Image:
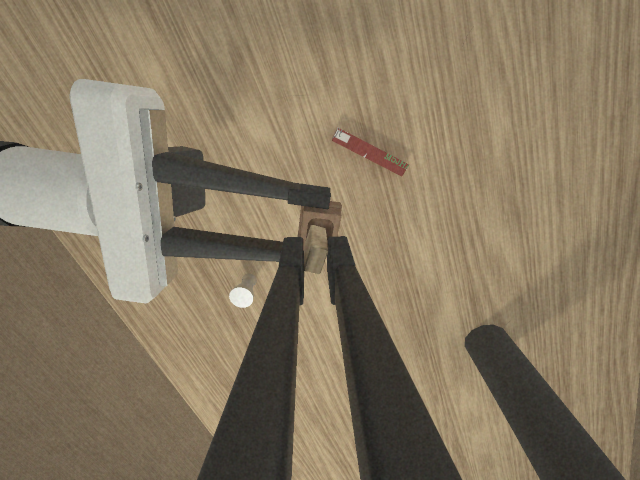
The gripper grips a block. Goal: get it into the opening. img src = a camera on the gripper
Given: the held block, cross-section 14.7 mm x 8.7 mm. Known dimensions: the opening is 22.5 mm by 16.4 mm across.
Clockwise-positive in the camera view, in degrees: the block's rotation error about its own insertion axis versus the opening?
8.9°

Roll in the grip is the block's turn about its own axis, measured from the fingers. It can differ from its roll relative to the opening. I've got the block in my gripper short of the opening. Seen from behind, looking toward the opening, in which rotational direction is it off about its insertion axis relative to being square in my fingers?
Clockwise

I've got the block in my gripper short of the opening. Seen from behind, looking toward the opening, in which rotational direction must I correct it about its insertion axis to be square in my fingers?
Counter-clockwise

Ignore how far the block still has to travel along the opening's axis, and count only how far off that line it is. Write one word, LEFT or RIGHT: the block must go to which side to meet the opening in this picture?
RIGHT

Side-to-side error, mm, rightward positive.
-2.9 mm

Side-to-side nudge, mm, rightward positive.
2.9 mm

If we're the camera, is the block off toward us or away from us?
toward us

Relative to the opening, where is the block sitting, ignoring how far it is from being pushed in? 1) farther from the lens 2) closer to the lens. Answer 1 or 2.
2
